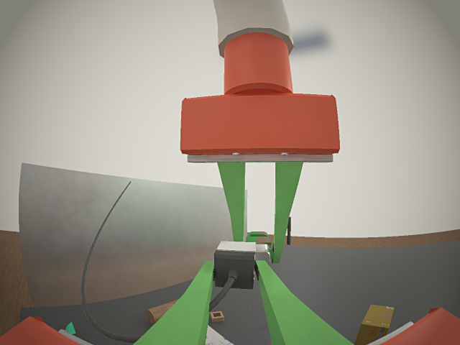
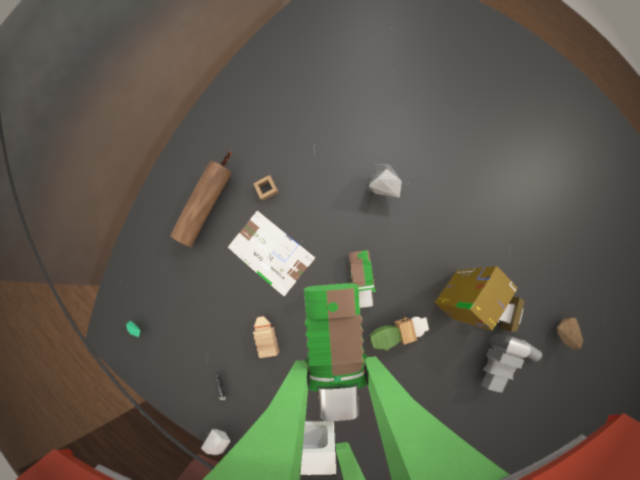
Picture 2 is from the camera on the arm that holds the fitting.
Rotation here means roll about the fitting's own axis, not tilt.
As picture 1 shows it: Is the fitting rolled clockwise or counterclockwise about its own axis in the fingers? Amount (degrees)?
0°
